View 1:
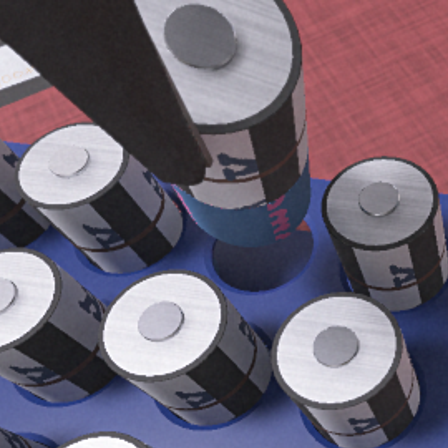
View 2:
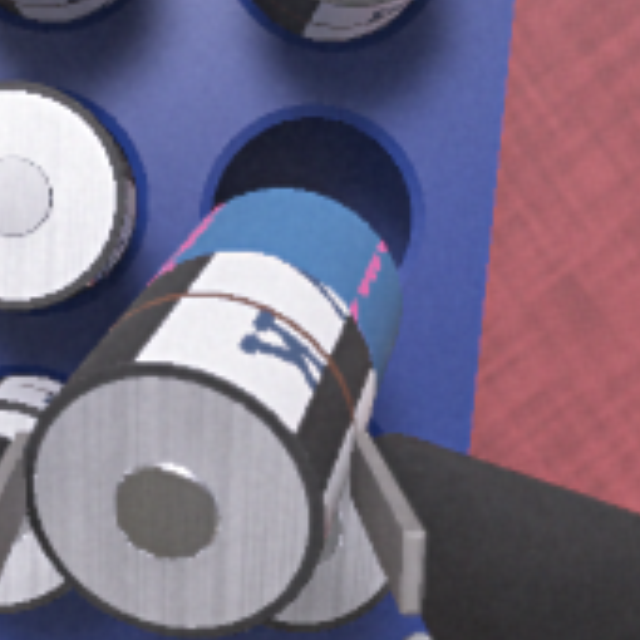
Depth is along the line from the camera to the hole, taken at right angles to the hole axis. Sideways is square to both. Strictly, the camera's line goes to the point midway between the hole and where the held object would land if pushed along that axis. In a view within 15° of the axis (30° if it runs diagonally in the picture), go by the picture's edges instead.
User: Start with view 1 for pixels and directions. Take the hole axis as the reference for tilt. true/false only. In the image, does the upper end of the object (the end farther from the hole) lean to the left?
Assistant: false
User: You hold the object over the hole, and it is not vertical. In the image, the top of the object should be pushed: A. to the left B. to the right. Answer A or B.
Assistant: A
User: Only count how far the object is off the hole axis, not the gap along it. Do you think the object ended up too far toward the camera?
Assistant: Yes
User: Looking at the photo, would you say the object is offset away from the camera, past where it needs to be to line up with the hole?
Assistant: No
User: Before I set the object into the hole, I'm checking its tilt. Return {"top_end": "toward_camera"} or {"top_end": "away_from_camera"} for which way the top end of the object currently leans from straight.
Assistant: {"top_end": "toward_camera"}
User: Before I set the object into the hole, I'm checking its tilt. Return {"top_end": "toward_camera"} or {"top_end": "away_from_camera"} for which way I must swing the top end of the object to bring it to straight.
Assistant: {"top_end": "away_from_camera"}
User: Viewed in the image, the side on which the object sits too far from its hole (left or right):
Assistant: Right
